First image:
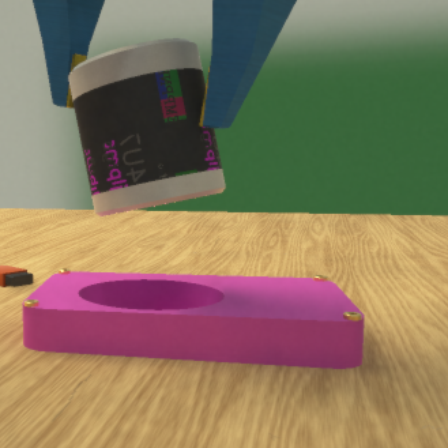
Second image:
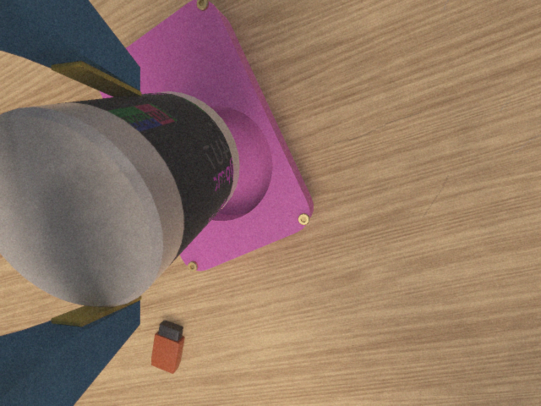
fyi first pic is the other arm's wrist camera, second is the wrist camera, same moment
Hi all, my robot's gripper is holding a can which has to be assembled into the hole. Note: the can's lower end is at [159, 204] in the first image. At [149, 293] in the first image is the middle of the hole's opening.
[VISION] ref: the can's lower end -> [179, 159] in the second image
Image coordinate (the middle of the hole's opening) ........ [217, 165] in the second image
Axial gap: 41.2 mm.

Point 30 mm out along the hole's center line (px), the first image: [150, 228]
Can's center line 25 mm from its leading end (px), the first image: [149, 150]
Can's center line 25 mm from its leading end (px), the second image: [148, 175]
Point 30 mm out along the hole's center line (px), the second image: [192, 168]
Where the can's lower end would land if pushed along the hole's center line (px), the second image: [216, 156]
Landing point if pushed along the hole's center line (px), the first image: [159, 294]
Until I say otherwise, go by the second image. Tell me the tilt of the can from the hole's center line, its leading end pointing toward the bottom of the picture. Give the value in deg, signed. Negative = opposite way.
-12
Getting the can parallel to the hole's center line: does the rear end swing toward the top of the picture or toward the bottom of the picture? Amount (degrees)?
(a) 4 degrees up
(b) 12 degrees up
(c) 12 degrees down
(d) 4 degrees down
b
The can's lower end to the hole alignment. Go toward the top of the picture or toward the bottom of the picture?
Down
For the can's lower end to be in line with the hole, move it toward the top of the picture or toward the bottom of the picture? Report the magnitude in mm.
4.8 mm down
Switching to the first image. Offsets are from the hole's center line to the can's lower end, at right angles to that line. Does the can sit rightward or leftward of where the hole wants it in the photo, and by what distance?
Rightward, 4.3 mm
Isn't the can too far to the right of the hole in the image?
Yes
